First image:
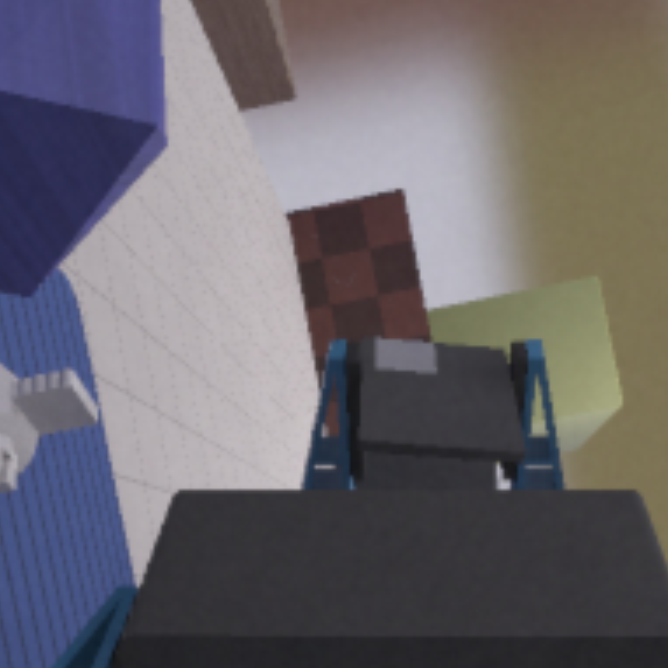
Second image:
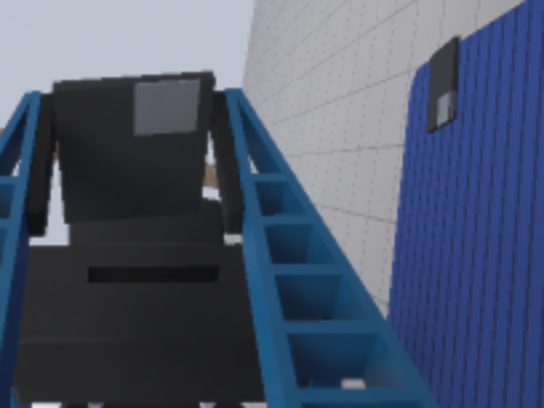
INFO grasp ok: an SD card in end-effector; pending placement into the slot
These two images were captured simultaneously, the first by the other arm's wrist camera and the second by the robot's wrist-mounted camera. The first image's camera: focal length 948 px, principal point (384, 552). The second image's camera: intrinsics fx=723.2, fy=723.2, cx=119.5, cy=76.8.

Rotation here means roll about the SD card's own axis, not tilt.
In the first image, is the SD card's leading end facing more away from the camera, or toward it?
Toward

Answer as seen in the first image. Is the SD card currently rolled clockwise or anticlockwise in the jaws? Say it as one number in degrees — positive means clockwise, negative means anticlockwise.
+6
